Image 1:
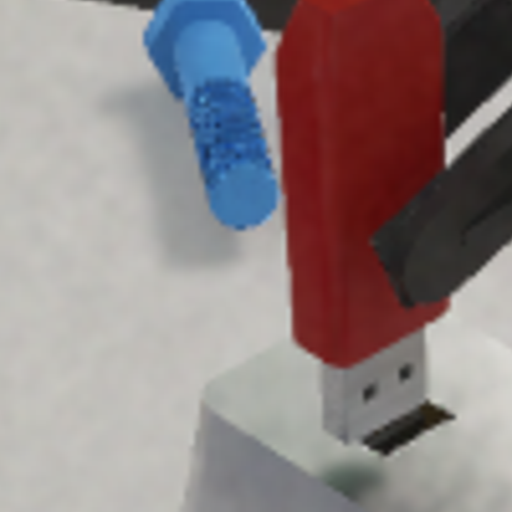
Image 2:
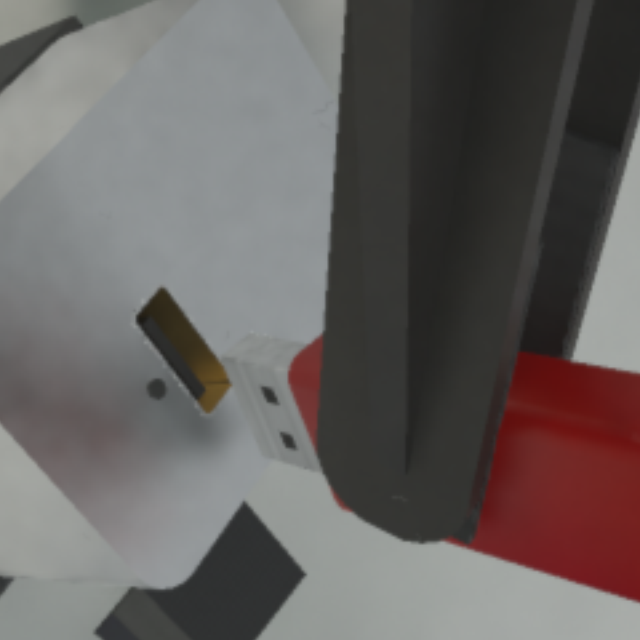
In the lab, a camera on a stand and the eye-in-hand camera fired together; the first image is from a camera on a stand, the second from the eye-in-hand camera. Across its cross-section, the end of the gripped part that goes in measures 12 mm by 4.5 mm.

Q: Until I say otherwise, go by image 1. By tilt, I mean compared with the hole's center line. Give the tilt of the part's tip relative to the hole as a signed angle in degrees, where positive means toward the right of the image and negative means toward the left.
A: +12°
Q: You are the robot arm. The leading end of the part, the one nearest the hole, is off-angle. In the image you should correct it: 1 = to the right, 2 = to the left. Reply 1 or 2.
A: 2
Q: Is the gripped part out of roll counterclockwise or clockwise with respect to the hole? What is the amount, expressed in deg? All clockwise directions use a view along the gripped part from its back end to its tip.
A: Clockwise, 9°
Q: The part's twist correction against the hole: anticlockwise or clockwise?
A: The twist correction is anticlockwise.
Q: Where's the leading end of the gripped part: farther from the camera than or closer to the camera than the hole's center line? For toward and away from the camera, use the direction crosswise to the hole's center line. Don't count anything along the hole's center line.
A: Closer
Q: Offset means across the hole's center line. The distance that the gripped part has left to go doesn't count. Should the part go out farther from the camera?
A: Yes
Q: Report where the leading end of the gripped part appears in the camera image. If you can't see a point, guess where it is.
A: (376, 416)
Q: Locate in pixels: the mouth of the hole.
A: (402, 425)
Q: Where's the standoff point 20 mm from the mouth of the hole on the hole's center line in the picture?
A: (434, 279)
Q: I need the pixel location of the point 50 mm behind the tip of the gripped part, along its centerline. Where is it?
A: (356, 15)
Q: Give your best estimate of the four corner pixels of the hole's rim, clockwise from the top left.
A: (350, 435), (420, 395), (453, 416), (384, 457)
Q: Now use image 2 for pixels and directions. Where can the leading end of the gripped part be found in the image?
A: (255, 395)
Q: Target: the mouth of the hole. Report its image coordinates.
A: (185, 351)
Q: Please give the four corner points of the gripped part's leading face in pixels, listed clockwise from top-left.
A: (217, 356), (250, 330), (291, 431), (261, 457)
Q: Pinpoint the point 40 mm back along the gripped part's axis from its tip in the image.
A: (592, 479)
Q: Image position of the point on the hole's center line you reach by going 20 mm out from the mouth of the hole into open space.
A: (334, 335)
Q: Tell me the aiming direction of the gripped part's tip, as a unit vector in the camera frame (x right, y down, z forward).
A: [-0.73, -0.23, 0.65]
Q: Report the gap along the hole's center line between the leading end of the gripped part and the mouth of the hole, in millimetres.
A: 5 mm
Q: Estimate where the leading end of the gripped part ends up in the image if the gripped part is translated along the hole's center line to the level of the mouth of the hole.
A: (225, 397)
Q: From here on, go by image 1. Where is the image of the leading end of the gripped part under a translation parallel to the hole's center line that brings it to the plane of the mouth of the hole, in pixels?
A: (369, 449)
